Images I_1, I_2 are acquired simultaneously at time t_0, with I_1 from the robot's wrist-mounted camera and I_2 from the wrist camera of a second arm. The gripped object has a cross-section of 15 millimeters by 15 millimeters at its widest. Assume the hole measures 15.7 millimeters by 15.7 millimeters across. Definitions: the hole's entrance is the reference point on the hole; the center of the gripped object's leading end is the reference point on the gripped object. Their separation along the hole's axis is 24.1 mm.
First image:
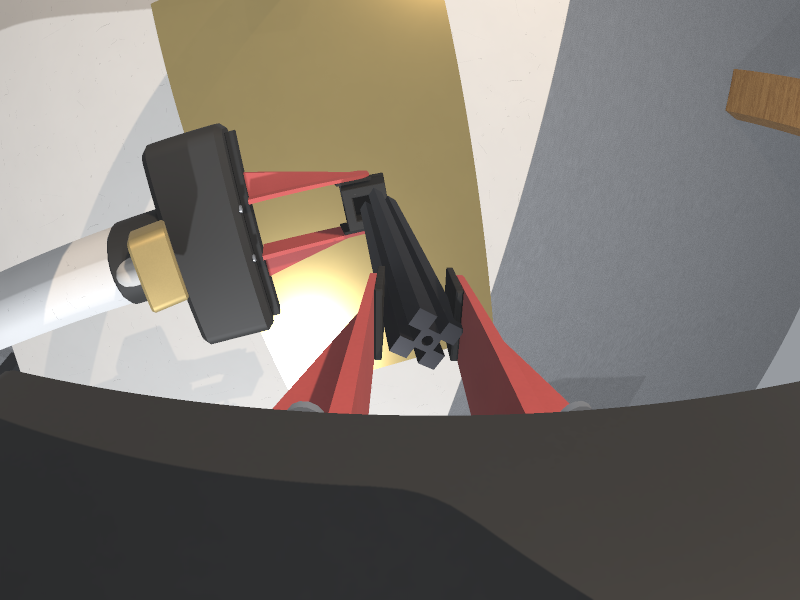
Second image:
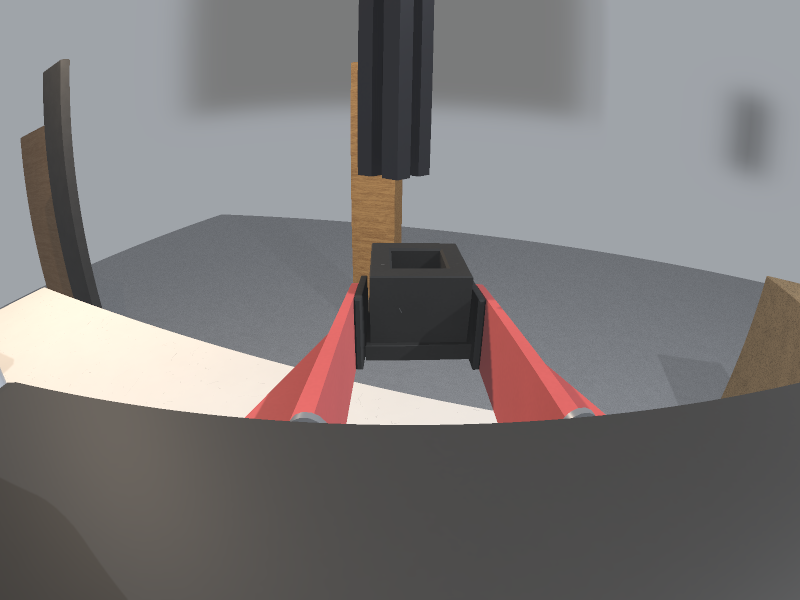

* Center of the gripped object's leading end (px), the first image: (377,204)
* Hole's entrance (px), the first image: (366,207)
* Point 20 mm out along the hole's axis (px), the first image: (369,216)
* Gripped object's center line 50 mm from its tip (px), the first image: (388,232)
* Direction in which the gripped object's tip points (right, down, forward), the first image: [-0.15, -0.48, 0.87]
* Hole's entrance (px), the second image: (417,257)
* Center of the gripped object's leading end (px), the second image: (393,174)
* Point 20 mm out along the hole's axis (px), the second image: (420,192)
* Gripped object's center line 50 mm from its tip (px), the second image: (396,8)
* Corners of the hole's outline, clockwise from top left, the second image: (391,248), (440,249), (447,267), (392,267)
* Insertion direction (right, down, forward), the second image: [-0.02, 0.89, 0.45]
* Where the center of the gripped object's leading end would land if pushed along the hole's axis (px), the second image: (392,250)
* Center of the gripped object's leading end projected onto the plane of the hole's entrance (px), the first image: (374,194)
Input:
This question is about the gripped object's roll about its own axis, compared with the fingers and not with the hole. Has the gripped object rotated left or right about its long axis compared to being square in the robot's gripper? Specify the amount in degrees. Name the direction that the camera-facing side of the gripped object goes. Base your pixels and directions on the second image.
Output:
Left, 31.2°
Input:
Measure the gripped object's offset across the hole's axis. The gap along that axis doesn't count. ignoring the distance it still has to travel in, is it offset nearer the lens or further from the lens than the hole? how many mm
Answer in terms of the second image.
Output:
further from the lens, 6 mm
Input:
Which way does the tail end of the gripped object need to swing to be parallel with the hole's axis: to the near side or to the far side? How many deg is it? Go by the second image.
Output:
0.0°
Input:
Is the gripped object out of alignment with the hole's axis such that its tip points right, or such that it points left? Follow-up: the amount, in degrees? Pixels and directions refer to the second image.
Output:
0.0°
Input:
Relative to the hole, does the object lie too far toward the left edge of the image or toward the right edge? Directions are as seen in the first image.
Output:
It lies too far toward the right edge.
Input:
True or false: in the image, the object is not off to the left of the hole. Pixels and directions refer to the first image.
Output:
True
